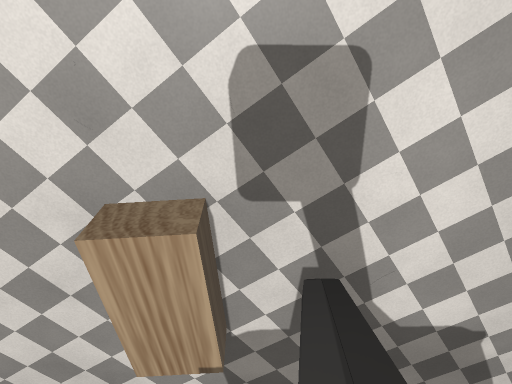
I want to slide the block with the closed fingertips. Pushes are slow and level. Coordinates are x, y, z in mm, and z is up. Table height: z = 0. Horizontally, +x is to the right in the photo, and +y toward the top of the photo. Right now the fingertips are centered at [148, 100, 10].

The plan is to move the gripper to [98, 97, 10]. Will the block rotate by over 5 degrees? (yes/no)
no

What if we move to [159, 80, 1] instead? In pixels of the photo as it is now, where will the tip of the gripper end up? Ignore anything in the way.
[334, 302]

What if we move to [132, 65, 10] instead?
[271, 344]

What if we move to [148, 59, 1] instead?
[305, 334]

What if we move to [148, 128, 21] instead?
[337, 245]

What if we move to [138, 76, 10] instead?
[288, 328]
